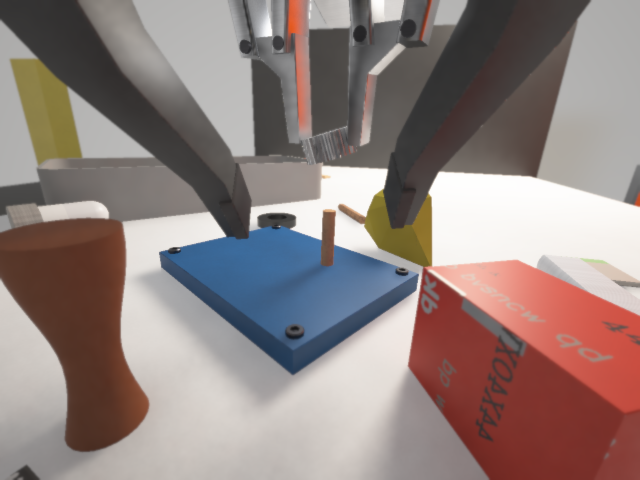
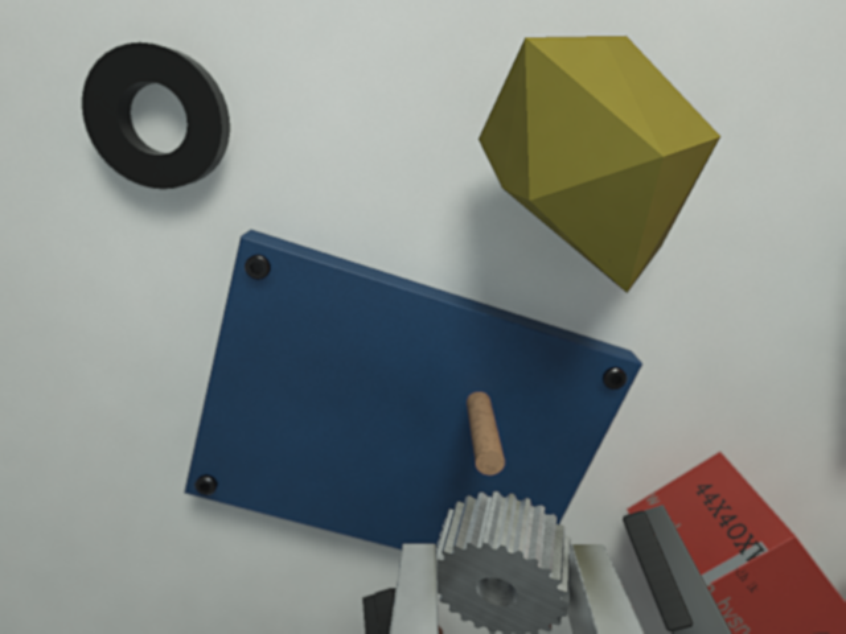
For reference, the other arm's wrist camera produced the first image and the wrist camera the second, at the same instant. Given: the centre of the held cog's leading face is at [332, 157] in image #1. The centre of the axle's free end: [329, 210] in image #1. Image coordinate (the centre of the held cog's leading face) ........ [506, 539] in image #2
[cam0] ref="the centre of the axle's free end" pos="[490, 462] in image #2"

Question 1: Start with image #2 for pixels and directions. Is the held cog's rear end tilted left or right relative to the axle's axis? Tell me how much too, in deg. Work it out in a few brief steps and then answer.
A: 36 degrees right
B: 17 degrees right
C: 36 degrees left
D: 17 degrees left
Leading end at [506, 539]
10 mm back along its center line: [496, 592]
If it were straight, that would be at [515, 587]
The difference has a component of 19.3 px left
At about 6.59 px/mm, that's 19.3 / 6.59 = 2.9 mm
Its rear end leans asin(2.9 / 10) = 17° that way, so its leading end points right
Final answer: D
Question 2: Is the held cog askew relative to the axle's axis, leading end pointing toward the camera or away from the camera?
Toward
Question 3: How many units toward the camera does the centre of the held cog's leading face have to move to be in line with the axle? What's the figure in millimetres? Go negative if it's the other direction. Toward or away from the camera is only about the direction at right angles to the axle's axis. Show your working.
Image #2: leading end at [506, 539], axle at [490, 462]
Image #1: leading end at [332, 157], axle at [329, 210]
Let g be the gap along the axis, d the offset away from image #2's camera, and s the offset to the right in image #2
s ≈ 0.1 mm
In image #2 it looks 12.7 mm out along the axis: 0.58 g + 0.81 d = 12.7
In image #1 it looks 22.0 mm out along the axis: 0.97 g - 0.23 d - 0.05 s = 22.0
Solving: g = 22.6 mm, d = -0.5 mm
Final answer: -0.5
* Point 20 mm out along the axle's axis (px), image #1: [331, 163]
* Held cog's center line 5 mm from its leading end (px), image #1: [328, 145]
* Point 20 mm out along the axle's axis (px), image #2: [503, 531]
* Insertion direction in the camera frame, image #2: [0.00, -0.35, 0.94]
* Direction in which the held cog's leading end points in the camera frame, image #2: [0.27, -0.46, 0.84]
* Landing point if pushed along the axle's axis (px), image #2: [490, 460]
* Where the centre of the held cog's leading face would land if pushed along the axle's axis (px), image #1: [329, 210]
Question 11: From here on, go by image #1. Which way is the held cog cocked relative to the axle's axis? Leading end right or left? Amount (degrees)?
18 degrees right
